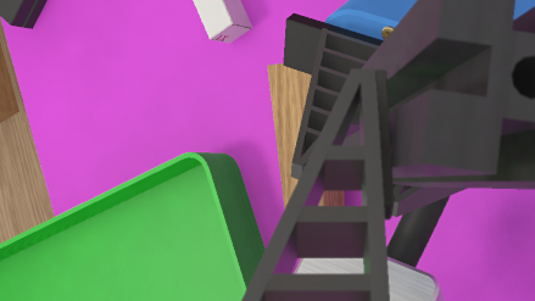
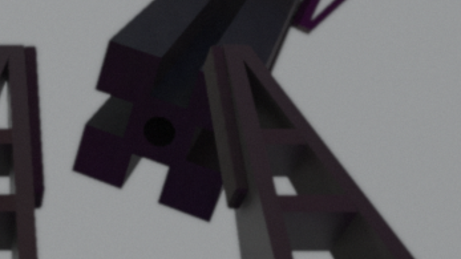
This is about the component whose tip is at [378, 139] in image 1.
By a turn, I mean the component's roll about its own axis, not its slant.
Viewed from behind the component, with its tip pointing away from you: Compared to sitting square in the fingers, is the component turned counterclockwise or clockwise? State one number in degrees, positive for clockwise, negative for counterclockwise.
7.8

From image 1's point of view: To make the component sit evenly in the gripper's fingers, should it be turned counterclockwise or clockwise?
Counterclockwise

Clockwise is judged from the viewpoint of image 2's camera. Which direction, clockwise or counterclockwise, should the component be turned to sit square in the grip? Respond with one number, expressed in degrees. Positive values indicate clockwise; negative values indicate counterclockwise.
7.8
